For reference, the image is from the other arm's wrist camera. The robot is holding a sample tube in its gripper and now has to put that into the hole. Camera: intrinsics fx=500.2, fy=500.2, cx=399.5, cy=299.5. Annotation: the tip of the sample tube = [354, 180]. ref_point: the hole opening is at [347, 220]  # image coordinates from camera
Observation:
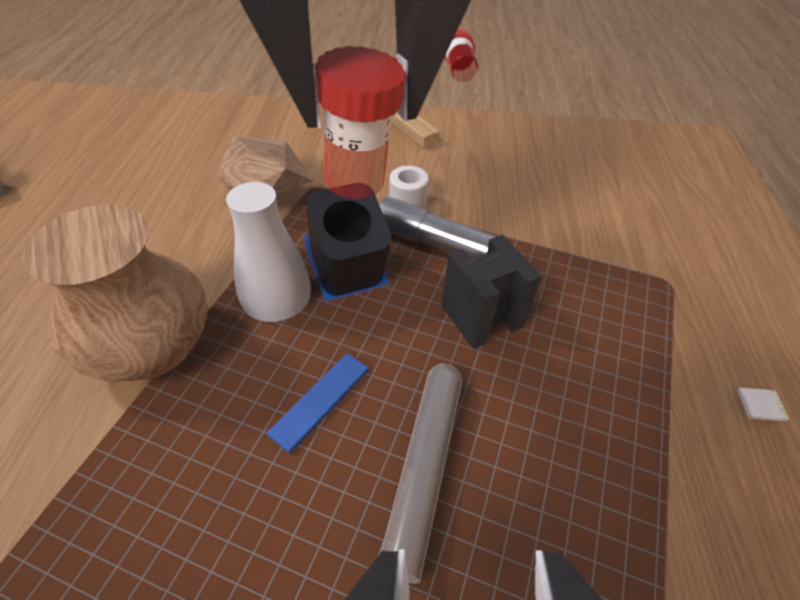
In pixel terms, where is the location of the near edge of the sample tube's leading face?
[353, 198]

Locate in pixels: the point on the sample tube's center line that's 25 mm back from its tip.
[357, 134]

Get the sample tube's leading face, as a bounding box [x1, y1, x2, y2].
[327, 163, 380, 198]

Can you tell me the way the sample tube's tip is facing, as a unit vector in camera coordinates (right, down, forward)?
[-0.12, 0.61, 0.78]

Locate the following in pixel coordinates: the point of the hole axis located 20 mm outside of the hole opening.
[348, 200]

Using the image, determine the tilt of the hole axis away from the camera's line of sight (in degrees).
33

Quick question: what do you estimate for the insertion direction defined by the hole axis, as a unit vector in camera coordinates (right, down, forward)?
[-0.13, 0.41, 0.90]

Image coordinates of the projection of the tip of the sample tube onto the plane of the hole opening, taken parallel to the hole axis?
[349, 245]

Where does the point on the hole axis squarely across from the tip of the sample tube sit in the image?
[351, 152]

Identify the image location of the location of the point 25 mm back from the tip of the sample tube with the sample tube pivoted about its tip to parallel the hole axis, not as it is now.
[356, 143]

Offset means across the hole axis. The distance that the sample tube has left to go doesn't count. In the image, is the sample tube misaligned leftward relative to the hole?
No

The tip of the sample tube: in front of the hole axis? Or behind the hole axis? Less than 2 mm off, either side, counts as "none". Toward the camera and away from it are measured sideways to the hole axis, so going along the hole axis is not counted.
In front

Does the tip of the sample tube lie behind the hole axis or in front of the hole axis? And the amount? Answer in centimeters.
1.69 cm in front

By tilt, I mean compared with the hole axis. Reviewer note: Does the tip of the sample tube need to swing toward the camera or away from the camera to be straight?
The tip needs to swing 13° away from the camera.

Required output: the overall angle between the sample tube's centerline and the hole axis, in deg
13
